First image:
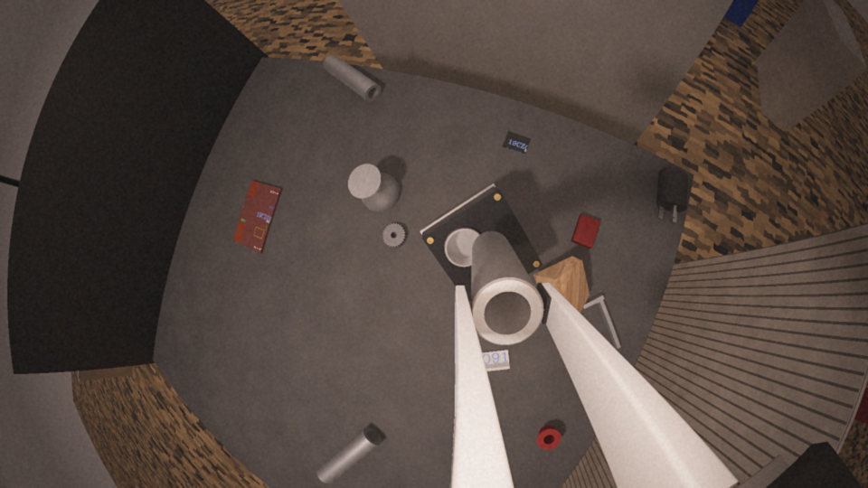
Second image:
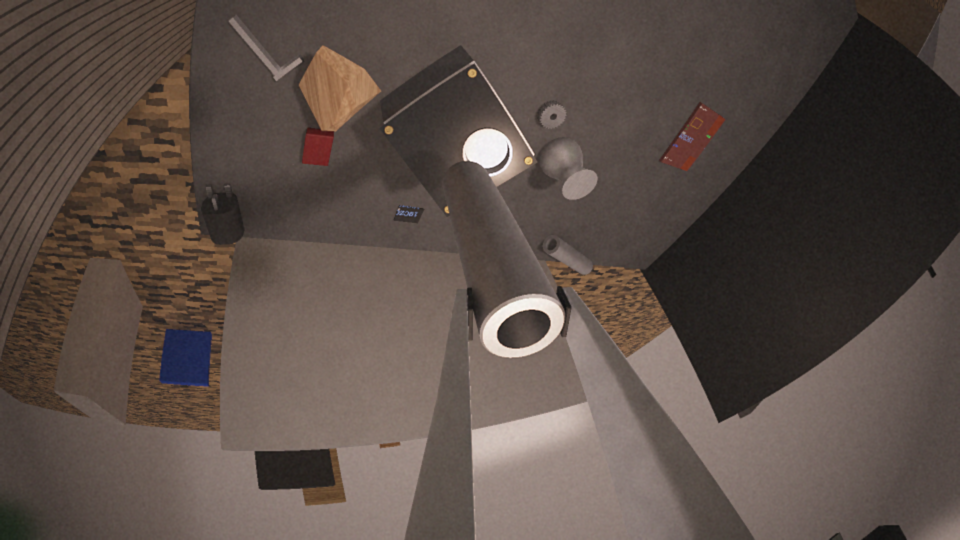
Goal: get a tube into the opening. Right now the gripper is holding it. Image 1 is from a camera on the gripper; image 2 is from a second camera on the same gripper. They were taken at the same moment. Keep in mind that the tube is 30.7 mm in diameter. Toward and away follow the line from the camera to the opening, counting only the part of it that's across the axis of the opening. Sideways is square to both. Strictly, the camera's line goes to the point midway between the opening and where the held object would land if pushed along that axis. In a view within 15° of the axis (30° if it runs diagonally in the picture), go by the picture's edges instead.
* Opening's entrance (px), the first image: (464, 248)
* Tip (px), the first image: (491, 250)
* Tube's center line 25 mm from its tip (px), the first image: (493, 257)
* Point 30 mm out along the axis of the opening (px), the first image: (468, 257)
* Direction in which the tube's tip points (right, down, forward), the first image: [0.14, -0.17, 0.98]
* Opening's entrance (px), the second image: (487, 153)
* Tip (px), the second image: (466, 183)
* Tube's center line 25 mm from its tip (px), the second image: (472, 199)
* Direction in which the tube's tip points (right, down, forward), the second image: [-0.17, -0.58, 0.80]
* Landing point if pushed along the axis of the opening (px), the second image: (465, 166)
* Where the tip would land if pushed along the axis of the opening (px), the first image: (482, 237)
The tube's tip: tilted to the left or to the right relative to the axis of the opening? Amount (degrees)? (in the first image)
Right, 5°
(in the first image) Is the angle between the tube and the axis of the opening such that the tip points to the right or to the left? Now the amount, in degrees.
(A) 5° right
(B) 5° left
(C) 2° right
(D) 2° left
A
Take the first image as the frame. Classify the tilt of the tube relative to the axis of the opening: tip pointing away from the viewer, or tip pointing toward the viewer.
Away
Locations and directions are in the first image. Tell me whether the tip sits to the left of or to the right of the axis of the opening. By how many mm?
Right, 19 mm
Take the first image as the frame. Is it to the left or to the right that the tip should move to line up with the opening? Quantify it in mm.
Left, 19 mm
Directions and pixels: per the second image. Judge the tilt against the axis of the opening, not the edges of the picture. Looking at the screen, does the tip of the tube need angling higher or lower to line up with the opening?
Lower
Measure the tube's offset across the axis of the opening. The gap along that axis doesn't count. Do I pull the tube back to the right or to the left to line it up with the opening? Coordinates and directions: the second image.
right
